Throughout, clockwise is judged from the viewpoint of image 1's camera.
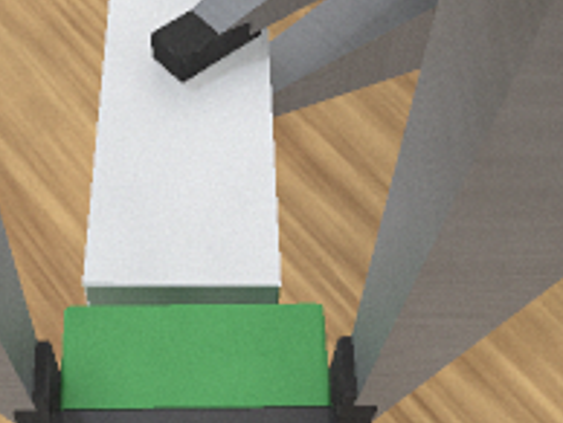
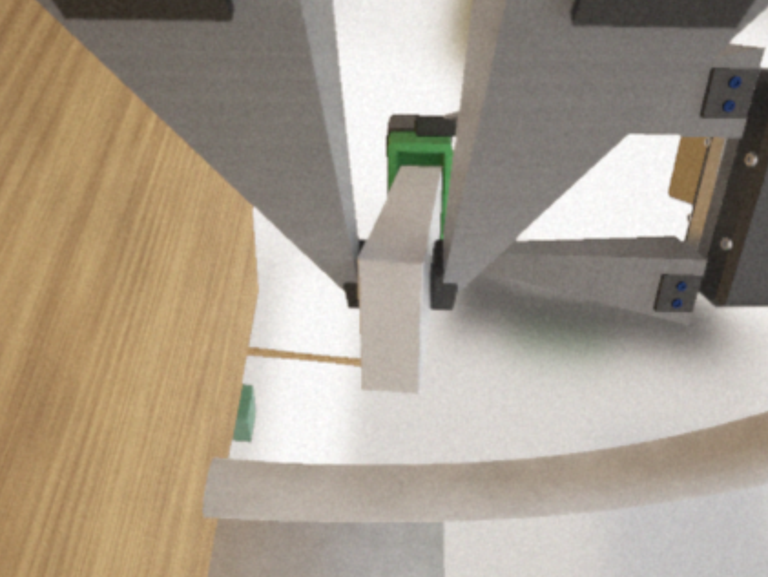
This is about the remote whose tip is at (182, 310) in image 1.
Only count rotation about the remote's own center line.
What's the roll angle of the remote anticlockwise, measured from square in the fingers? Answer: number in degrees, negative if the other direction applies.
0
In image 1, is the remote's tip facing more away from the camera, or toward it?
Toward
